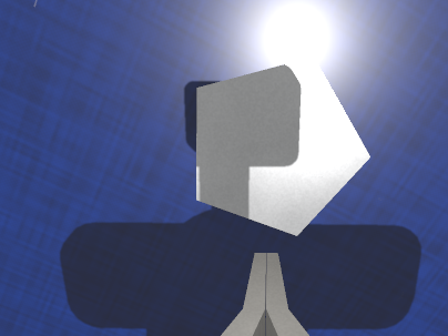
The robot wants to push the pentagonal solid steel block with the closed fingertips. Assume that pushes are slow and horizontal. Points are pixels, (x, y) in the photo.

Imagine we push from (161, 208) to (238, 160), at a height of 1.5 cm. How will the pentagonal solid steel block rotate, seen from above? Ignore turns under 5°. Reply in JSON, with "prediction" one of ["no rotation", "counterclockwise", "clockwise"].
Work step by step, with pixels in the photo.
In the photo, it goes mostly right.
The center of mass is at (274, 139).
The push's line passes through the center of mass.
Pushing right, through the center of mass, slides it with almost no turn.
Answer: {"prediction": "no rotation"}
